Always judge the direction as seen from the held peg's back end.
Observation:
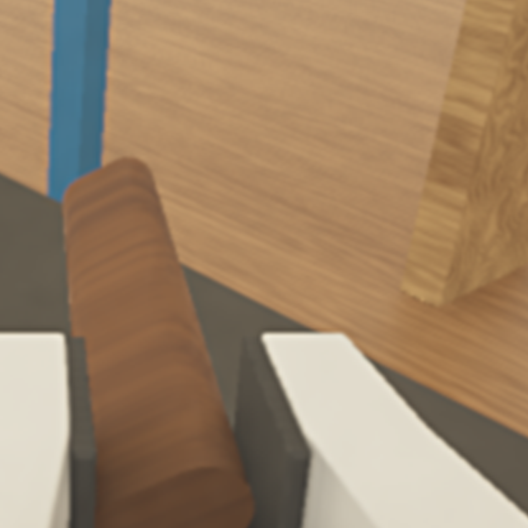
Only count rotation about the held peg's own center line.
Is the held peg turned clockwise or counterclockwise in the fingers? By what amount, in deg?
28° counterclockwise
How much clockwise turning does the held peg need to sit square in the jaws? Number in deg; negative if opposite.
28
